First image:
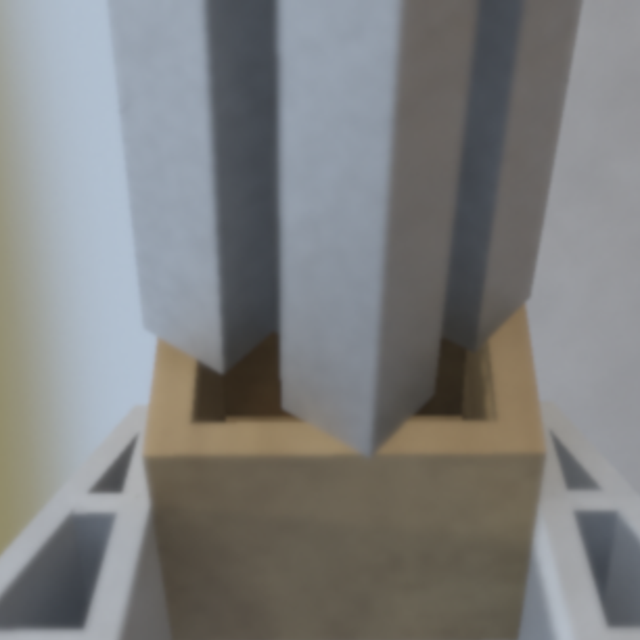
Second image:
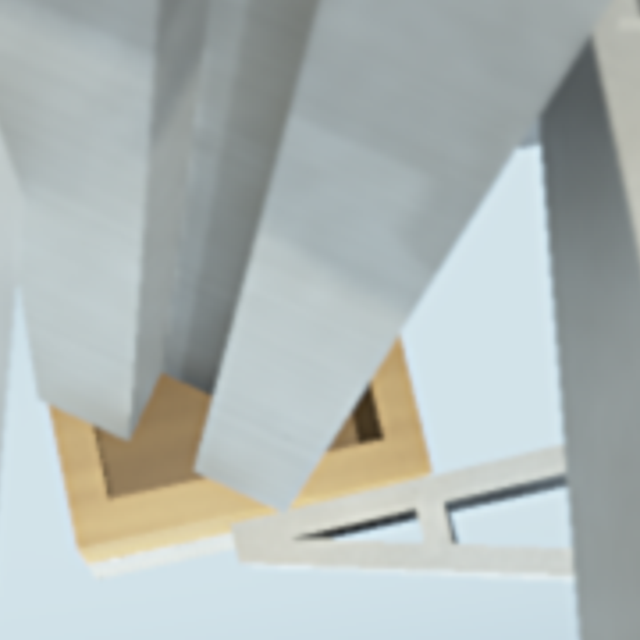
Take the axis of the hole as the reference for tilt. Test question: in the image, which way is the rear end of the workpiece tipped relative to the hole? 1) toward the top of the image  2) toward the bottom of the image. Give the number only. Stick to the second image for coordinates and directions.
1

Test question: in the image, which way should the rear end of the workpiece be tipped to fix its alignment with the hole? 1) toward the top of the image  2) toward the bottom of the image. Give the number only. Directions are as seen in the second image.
2

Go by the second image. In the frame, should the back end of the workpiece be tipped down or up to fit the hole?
down

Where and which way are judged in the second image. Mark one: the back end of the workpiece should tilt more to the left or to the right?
left

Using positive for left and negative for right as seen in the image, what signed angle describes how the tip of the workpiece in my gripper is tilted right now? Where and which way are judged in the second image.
2°

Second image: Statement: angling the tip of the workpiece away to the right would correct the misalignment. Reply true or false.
true
